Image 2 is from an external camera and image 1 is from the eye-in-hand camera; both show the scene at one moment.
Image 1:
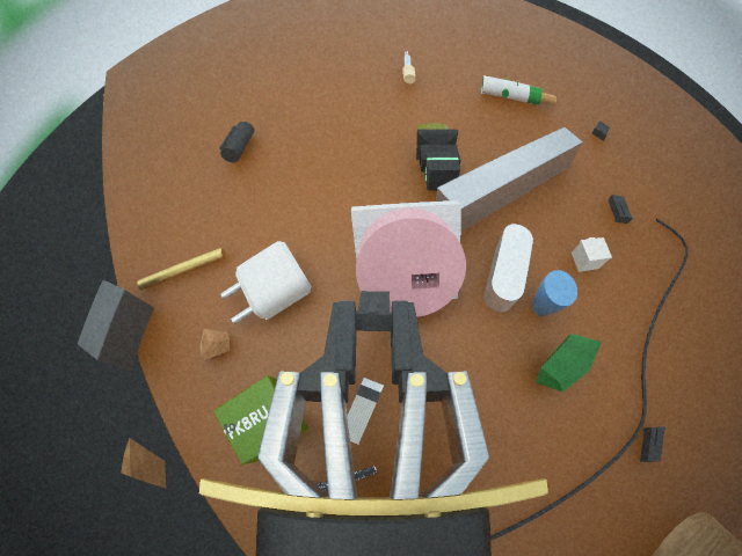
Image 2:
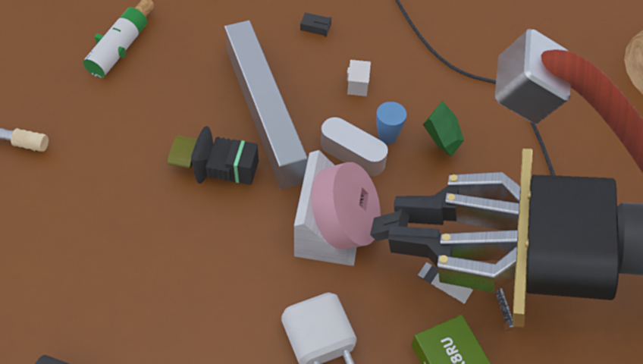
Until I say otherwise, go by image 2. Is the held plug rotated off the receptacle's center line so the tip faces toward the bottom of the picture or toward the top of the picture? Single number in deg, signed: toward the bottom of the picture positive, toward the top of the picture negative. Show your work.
Tip at [375, 229]
20 mm back along its center line: [401, 222]
If it were straight, that would be at [402, 223]
The difference has a component of 1.3 px toward the top of the picture
At about 1.65 px/mm, that's 1.3 / 1.65 = 0.8 mm
Its rear end leans asin(0.8 / 20) = 2° that way, so its tip points toward the bottom of the picture
Final answer: 2

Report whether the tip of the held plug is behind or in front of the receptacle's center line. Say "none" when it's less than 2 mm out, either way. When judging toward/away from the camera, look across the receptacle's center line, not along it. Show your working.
Image 2: tip at [375, 229], receptacle at [363, 199]
Image 1: tip at [375, 298], receptacle at [425, 281]
Let g be the gap along the axis, d the offset away from image 2's camera, and s the offset downward in image 2
s ≈ 20.2 mm
In image 2 it looks 2.4 mm out along the axis: 0.86 g + 0.52 d - 0.01 s = 2.4
In image 1 it looks 1.5 mm out along the axis: 0.49 g + 0.79 d + 0.35 s = 1.5
Solving: g = 11.7 mm, d = -14.3 mm
Final answer: In front

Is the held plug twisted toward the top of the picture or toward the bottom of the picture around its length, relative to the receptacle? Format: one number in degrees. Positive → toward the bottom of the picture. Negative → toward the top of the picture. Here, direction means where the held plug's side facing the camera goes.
-5

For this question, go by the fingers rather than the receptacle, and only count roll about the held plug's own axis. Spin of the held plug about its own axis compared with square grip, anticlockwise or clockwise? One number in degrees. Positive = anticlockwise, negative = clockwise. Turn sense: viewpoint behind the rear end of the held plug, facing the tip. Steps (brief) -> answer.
Across its tip, its midline runs from [373, 238] to [376, 221]
Square in the fingers, that would run from [373, 238] to [376, 221]
So it's rolled about 0°
Final answer: 0

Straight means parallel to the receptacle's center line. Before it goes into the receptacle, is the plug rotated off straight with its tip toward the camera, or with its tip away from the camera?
It's rotated with its tip away from the camera.

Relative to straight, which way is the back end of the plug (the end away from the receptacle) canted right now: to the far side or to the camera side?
Camera side
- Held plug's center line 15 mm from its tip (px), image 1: [374, 314]
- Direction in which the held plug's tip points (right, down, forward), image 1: [0.04, -0.37, 0.93]
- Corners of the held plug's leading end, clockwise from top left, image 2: [373, 217], [380, 224], [376, 241], [369, 234]
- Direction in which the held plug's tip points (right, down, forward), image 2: [-0.75, 0.24, 0.62]
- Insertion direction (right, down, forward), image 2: [-0.80, 0.21, 0.56]
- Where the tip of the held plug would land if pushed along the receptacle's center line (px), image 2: [359, 232]
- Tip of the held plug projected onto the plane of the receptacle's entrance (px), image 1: [375, 285]
